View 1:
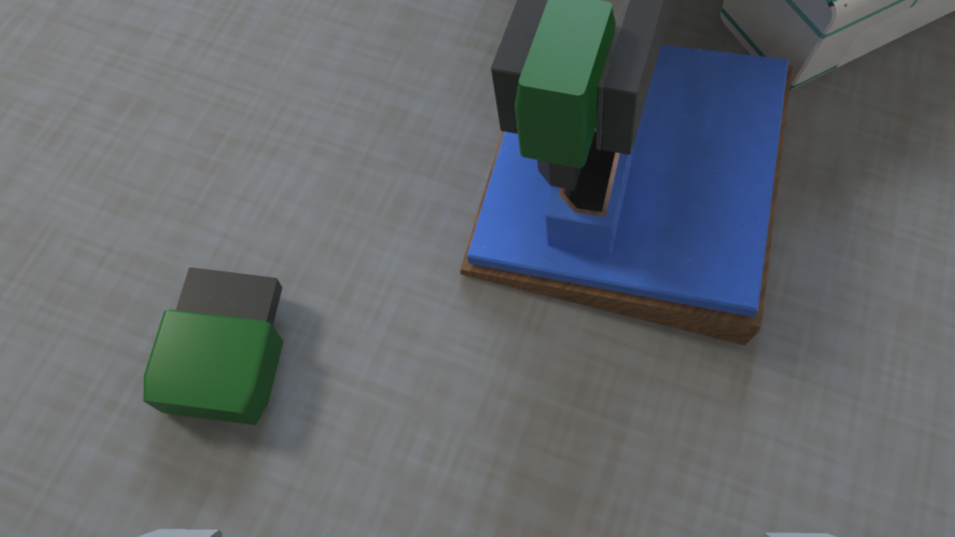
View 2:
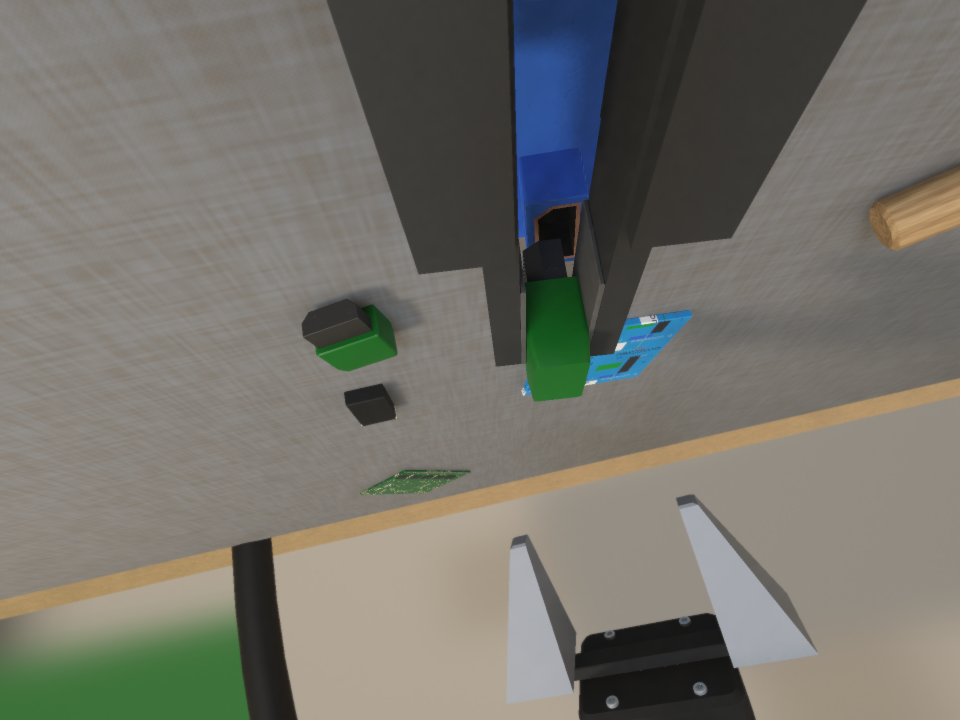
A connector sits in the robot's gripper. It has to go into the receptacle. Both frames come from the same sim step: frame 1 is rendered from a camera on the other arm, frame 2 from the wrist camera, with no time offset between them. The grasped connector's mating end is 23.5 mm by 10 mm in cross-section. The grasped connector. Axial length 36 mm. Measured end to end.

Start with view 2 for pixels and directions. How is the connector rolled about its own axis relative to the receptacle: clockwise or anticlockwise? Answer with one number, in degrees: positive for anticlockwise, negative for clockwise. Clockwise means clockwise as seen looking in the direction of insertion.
-2.7
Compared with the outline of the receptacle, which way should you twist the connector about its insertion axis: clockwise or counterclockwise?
Twist it counterclockwise.
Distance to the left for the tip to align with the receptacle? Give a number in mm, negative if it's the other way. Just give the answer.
-5.9
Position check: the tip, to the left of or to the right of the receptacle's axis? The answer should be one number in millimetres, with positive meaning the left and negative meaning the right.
5.9
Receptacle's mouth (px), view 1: (590, 169)
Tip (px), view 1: (566, 147)
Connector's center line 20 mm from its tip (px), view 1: (566, 94)
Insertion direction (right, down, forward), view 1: [0.12, 0.43, 0.89]
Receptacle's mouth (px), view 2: (556, 234)
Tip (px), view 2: (540, 264)
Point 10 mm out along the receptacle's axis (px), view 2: (561, 264)
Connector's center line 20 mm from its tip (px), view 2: (550, 327)
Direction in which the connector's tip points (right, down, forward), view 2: [-0.09, -0.91, 0.40]
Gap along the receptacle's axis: 8.8 mm
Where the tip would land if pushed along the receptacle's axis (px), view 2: (536, 238)
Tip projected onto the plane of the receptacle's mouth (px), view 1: (567, 167)
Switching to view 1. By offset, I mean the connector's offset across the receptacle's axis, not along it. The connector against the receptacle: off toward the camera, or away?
away
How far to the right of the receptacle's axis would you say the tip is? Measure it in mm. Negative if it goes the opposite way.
-5.9
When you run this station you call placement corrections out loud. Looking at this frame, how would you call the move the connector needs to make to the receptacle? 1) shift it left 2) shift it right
2
